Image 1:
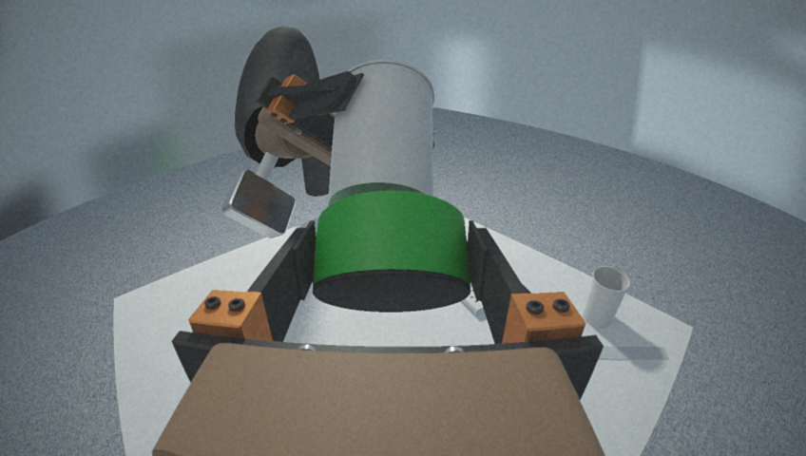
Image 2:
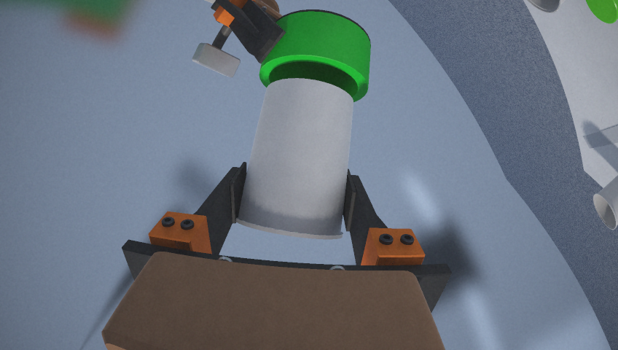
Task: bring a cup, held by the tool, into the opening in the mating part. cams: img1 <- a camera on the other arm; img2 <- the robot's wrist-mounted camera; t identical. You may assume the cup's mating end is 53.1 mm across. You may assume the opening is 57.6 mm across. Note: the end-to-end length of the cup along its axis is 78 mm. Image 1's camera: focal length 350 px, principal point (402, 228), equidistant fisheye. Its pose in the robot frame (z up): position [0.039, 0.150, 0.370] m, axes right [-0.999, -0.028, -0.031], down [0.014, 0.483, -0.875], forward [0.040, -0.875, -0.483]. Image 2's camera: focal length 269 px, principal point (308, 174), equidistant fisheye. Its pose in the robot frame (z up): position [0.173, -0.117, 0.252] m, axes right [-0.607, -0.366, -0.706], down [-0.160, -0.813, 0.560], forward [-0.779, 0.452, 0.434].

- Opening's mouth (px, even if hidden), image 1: (391, 227)
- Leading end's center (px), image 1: (380, 208)
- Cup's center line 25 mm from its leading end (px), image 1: (382, 167)
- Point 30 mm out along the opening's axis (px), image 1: (391, 175)
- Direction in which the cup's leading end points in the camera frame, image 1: [0.00, 0.92, -0.39]
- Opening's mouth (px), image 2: (313, 84)
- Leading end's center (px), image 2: (309, 97)
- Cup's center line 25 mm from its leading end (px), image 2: (303, 137)
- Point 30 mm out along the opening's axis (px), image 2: (306, 128)
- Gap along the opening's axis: 12.3 mm
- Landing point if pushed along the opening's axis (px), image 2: (312, 80)
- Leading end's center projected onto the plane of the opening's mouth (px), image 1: (380, 231)
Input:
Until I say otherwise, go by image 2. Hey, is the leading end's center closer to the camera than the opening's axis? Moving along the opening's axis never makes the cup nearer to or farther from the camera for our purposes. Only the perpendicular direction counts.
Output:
Yes
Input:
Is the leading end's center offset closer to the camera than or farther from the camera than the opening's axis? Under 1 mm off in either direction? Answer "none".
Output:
Closer
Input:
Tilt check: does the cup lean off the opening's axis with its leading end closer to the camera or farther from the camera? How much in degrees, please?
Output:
2° closer
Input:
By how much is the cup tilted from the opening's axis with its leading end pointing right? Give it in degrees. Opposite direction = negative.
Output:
1
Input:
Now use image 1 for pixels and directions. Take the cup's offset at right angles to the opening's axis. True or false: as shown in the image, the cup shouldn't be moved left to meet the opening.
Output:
True
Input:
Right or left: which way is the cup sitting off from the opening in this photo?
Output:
left
